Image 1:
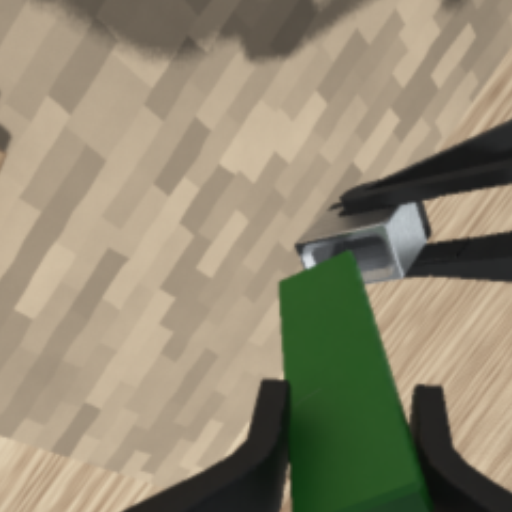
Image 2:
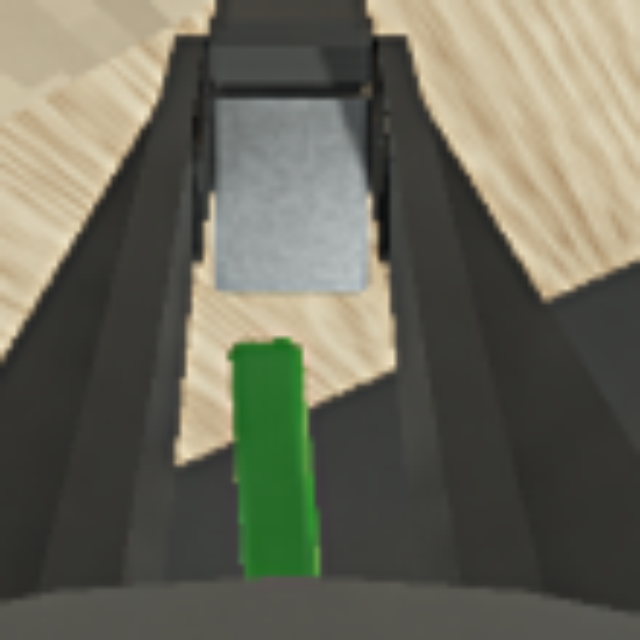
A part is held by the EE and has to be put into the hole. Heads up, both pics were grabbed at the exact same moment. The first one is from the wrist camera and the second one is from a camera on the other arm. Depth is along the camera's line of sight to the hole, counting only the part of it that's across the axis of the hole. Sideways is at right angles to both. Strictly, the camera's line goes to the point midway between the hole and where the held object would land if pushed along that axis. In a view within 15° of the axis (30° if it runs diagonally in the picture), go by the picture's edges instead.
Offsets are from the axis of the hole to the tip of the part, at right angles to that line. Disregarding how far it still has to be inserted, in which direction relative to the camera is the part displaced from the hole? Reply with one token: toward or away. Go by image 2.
away
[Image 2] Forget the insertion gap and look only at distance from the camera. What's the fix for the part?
Move it toward the camera.
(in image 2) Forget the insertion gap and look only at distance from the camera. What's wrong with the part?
Too far from the camera.
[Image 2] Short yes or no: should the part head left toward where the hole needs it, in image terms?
No
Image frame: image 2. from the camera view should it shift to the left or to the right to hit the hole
to the right
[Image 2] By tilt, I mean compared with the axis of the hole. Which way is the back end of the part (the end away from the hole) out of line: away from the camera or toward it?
Toward it
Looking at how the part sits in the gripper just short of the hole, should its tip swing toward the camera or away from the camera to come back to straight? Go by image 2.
Its tip should swing 29° toward the camera.
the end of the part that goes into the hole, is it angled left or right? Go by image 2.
left
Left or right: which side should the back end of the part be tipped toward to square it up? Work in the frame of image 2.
Left
